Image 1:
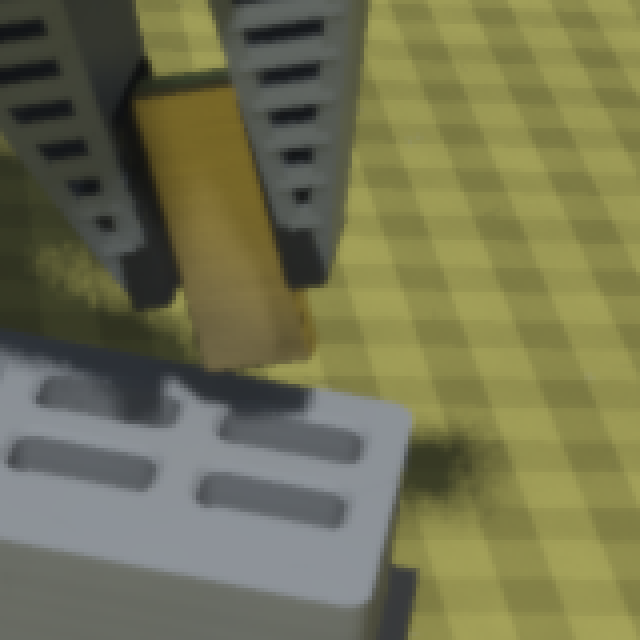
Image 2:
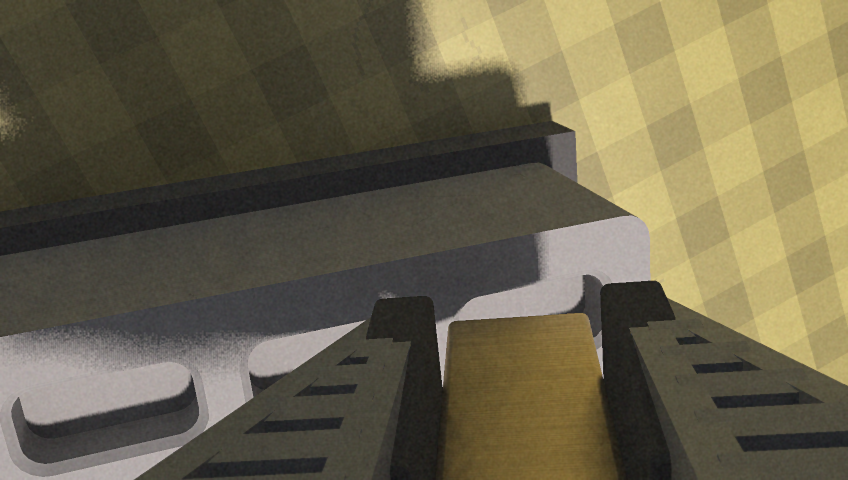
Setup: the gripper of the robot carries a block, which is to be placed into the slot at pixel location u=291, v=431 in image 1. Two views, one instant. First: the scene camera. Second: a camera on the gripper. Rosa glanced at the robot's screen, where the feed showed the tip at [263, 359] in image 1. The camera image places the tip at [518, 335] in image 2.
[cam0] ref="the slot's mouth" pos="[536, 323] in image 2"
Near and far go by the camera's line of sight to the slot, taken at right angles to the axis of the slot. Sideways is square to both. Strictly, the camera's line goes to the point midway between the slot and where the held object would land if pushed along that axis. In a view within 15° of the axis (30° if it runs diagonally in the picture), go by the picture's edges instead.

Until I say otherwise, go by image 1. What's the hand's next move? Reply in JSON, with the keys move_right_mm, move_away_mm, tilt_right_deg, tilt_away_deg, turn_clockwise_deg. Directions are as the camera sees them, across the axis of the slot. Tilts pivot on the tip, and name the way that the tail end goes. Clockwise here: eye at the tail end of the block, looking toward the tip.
{"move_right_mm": 5.2, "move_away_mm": -3.8, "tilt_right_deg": 20, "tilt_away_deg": -2, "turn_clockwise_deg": 0}
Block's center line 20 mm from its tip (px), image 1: [228, 233]
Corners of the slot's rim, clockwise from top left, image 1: [228, 400], [366, 426], [356, 463], [215, 436]
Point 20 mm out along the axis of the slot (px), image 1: [308, 306]
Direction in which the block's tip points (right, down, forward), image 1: [0.23, 0.93, 0.30]
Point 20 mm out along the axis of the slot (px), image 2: [610, 395]
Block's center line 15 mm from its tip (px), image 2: [523, 403]
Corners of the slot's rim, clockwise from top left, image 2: [459, 304], [606, 273], [608, 340], [465, 373]
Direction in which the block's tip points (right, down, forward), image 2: [0.06, -0.35, 0.93]
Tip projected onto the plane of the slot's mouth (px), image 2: [493, 308]
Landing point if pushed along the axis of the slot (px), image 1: [256, 411]
